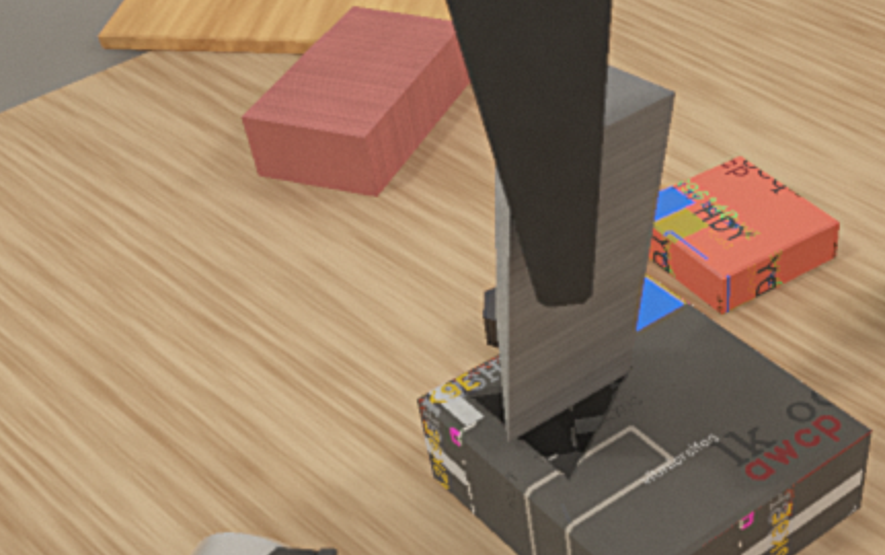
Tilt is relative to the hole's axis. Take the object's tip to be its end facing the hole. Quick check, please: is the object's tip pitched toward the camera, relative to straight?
No
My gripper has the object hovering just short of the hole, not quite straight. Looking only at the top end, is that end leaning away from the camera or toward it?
Toward the camera.
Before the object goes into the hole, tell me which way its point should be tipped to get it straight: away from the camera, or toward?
Toward
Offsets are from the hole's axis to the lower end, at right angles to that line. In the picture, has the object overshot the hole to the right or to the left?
It has overshot to the left.
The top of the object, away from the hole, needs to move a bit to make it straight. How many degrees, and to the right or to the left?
5.2° to the left
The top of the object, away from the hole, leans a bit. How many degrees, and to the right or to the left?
5.2° to the right
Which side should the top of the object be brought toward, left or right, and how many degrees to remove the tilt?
Left, 5.2°
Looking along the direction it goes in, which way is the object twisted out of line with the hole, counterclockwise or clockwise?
It's twisted 33.1° clockwise out of line.
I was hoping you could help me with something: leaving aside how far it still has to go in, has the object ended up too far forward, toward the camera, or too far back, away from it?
back
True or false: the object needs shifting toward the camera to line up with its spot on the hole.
True
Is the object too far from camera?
Yes
